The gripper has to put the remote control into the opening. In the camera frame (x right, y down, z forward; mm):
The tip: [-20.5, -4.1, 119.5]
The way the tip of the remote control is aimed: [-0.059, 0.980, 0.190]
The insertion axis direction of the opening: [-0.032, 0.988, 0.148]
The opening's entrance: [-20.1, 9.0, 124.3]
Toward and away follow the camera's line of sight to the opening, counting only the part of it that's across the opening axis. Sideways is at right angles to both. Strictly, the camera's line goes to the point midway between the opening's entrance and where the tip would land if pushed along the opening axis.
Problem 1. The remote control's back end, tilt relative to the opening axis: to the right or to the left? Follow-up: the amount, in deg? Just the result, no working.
right, 1.1 degrees

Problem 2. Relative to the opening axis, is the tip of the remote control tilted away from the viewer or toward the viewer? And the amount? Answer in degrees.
away, 2.7 degrees

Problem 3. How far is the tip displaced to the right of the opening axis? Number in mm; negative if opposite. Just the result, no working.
-1.2

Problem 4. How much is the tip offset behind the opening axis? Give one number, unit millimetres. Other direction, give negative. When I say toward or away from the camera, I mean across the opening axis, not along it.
-2.7
